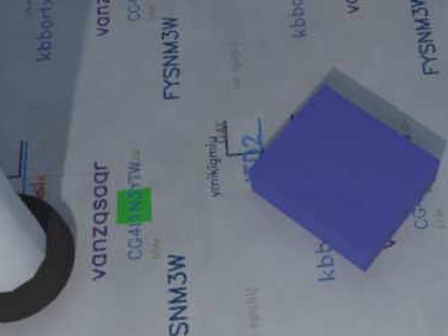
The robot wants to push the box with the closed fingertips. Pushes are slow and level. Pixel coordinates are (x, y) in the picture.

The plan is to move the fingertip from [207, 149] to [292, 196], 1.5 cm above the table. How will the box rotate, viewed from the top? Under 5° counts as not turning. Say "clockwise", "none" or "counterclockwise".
counterclockwise

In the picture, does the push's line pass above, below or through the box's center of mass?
Below it
